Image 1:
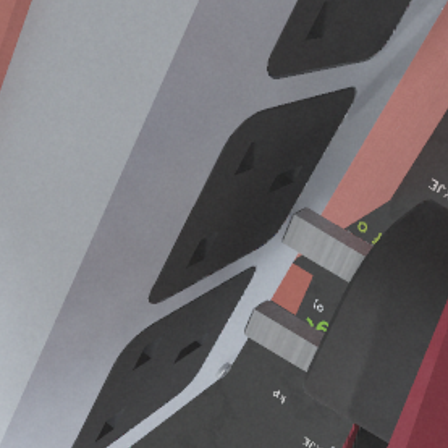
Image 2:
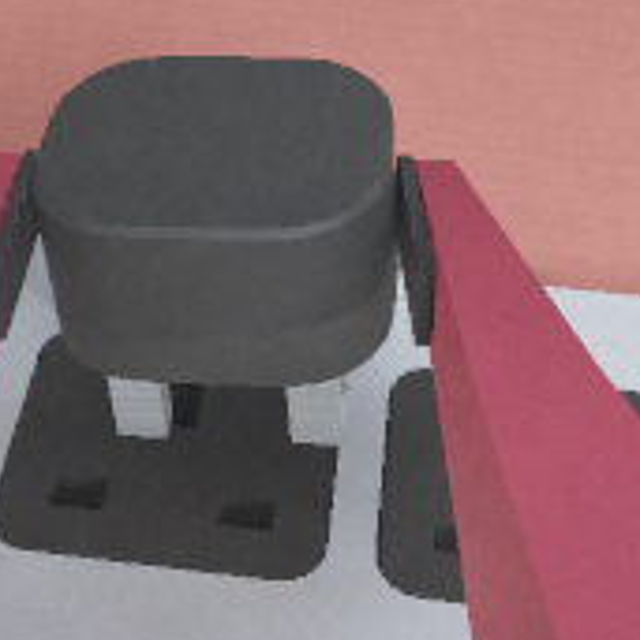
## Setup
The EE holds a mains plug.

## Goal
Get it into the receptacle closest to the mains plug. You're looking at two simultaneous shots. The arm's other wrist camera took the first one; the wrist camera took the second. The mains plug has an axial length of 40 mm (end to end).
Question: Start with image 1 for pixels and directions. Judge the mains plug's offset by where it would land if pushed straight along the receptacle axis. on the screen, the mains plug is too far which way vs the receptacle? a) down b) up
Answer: a
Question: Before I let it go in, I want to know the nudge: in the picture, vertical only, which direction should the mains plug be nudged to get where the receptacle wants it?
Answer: Up
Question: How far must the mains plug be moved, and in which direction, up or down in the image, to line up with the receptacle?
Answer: 4.7 mm up
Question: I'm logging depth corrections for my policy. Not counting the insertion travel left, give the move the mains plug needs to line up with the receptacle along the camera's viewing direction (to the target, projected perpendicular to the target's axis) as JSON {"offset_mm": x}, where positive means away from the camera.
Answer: {"offset_mm": -7.7}
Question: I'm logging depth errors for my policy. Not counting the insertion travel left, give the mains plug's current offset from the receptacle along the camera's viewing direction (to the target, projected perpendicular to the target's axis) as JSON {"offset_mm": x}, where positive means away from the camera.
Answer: {"offset_mm": 7.7}
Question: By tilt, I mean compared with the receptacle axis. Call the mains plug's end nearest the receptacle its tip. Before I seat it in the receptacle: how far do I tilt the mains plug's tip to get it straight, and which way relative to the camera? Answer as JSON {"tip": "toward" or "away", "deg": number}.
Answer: {"tip": "toward", "deg": 3}
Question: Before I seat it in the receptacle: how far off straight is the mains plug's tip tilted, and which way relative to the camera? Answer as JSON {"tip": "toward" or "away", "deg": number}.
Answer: {"tip": "away", "deg": 3}
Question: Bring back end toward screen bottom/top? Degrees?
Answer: Toward screen bottom, 6°
